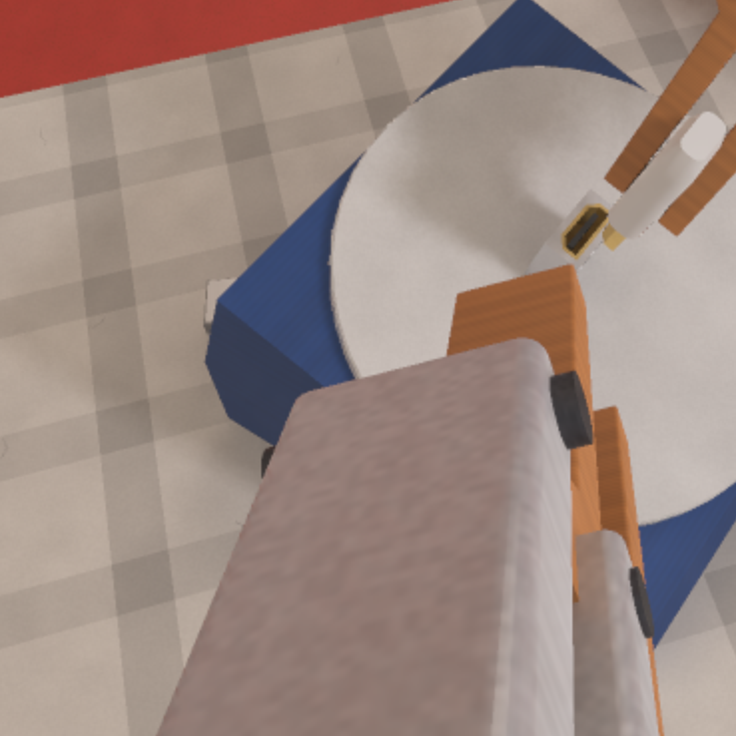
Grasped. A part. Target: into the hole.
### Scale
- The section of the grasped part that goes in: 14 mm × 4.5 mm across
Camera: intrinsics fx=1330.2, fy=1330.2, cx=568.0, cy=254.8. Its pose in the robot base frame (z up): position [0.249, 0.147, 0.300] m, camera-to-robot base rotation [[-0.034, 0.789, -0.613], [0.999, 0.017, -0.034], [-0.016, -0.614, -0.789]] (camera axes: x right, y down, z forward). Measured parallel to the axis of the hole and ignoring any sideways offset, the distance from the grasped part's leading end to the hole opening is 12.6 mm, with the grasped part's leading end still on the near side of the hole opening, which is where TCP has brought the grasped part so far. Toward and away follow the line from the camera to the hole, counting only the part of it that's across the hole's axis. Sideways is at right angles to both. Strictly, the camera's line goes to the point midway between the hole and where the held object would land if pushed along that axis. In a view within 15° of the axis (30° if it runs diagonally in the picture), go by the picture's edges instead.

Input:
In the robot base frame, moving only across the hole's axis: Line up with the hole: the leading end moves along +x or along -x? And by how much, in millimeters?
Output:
-x, 3.8 mm

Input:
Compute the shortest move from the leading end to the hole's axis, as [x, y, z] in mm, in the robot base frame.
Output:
[-3.8, -4.2, 2.3]

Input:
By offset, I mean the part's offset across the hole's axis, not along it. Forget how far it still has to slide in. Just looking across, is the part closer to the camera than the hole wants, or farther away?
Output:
closer

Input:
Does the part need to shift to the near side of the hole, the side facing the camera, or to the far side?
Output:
far

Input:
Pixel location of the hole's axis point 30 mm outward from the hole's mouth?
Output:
(629, 167)

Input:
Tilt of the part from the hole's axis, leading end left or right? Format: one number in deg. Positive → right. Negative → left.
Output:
-3

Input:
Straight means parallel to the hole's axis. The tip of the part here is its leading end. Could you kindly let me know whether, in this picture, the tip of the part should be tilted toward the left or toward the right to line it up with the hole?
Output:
The tip should be tilted toward the right.

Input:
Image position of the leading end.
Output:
(621, 224)

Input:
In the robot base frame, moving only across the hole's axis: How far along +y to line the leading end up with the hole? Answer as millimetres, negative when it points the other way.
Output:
-4.2

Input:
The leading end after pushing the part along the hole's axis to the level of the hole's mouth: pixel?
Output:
(602, 248)

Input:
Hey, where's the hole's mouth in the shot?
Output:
(584, 228)

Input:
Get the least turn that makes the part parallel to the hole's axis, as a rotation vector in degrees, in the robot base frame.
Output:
[3, -1, 0]

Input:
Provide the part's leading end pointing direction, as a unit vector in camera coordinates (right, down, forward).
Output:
[-0.34, 0.39, 0.86]

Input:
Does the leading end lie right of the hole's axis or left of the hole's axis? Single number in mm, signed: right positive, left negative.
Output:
6.0

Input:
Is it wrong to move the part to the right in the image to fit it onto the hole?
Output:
Yes
